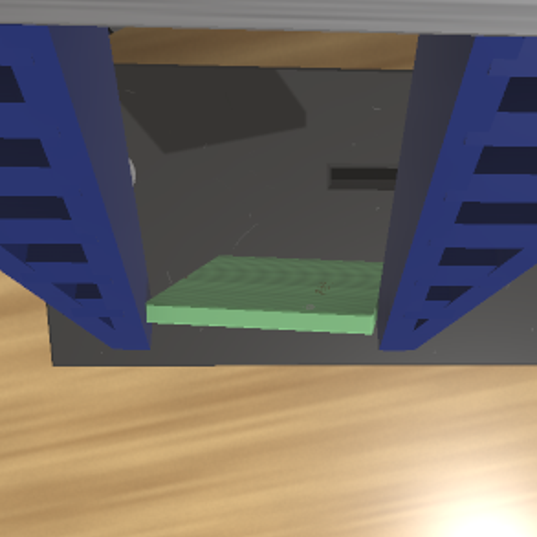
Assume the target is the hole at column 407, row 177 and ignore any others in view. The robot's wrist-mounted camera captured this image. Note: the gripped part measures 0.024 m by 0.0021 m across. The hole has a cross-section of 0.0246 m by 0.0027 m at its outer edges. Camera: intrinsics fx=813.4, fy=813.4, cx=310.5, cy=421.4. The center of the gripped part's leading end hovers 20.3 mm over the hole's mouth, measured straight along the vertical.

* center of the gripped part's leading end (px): x=303, y=266
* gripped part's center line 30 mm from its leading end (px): x=260, y=314
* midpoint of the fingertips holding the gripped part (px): x=265, y=330
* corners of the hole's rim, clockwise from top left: x=331, y=167, x=484, y=169, x=482, y=187, x=331, y=185
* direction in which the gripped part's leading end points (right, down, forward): [0.14, -0.35, 0.93]
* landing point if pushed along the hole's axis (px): x=296, y=244
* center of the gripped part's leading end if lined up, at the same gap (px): x=434, y=188
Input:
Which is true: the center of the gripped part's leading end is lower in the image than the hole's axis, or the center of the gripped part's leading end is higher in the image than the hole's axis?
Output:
lower
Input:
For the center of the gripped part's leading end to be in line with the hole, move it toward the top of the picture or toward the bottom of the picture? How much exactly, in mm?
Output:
up, 10.4 mm
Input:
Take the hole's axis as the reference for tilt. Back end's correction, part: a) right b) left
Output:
a
